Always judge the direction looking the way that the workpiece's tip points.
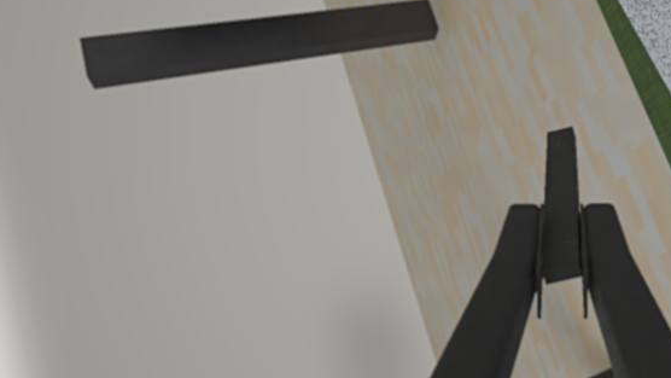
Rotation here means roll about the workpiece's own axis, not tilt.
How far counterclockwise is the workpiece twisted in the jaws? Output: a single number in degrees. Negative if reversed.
15
